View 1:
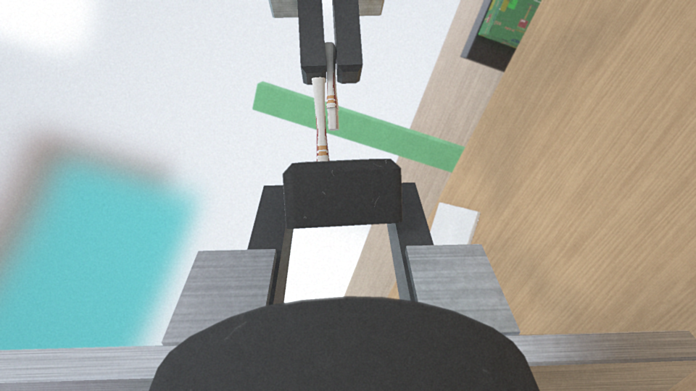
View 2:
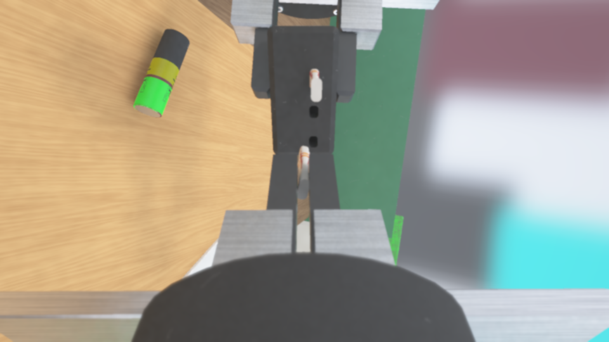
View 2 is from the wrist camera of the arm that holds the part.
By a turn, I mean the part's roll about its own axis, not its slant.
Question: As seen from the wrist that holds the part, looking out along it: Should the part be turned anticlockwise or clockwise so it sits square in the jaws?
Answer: anticlockwise
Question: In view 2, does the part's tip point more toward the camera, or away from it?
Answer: away
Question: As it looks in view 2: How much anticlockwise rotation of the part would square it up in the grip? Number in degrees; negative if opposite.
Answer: 12
